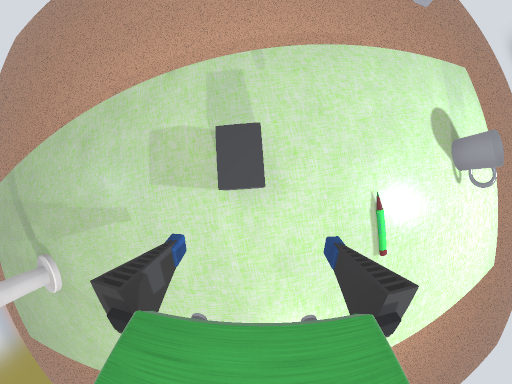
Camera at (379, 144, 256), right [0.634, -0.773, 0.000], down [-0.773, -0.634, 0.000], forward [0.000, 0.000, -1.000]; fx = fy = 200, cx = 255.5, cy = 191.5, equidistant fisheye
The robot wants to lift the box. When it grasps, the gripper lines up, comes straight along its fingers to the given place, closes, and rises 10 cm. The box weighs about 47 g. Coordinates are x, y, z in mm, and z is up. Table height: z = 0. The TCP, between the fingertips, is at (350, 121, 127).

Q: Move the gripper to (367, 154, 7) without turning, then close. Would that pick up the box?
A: No.
